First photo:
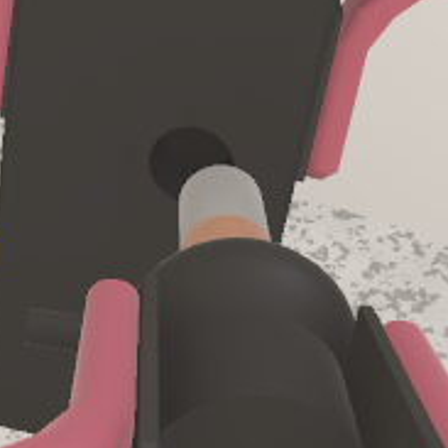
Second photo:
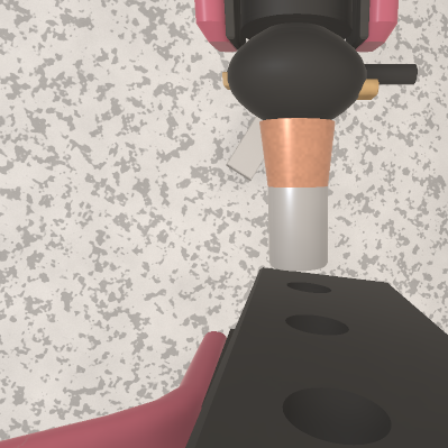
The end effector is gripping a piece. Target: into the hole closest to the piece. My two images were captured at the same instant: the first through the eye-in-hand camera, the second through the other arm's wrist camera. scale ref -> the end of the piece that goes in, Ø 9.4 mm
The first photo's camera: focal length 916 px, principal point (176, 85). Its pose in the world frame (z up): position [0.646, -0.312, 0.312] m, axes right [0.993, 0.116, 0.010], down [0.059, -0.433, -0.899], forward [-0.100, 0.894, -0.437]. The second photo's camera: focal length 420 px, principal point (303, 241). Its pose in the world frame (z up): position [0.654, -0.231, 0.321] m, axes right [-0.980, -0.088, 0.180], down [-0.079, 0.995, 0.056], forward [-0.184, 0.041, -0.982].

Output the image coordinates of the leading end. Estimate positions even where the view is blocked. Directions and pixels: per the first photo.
(220, 201)

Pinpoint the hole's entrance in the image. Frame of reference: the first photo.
(191, 165)

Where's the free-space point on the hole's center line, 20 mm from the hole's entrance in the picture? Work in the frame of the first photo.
(166, 252)

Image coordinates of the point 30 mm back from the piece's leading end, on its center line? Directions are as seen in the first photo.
(238, 364)

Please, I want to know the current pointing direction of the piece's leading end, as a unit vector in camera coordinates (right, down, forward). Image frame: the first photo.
[0.00, -0.33, 0.95]

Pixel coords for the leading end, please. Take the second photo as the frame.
(298, 264)

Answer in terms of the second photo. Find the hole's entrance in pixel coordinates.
(317, 324)

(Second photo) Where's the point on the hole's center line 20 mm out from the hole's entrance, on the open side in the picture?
(333, 204)

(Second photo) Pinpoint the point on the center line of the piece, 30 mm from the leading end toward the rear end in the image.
(296, 65)

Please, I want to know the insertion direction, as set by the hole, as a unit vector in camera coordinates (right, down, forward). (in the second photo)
[-0.13, 0.99, 0.10]

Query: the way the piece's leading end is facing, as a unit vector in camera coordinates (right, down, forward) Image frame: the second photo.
[0.01, 0.98, 0.18]

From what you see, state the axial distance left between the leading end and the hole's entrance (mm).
9.9 mm

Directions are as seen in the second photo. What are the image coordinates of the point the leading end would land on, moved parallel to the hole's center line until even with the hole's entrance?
(290, 324)

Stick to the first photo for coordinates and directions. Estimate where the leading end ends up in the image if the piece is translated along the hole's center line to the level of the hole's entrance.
(228, 162)

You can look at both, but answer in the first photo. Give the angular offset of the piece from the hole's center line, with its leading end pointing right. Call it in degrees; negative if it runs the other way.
-8

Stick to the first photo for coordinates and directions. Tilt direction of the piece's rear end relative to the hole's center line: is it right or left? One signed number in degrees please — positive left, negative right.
-8

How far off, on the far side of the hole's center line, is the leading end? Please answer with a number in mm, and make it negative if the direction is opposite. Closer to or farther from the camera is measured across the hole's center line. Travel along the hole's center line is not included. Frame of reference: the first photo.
-1.7

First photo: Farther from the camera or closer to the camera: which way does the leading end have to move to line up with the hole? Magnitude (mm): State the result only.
Farther, 1.7 mm

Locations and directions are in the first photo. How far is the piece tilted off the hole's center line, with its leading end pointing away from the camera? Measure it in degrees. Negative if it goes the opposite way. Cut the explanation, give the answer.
+5

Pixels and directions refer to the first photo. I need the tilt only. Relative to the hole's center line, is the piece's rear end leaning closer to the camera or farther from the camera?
Closer

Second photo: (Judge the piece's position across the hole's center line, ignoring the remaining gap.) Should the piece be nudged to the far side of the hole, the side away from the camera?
Yes

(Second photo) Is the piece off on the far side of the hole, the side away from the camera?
No
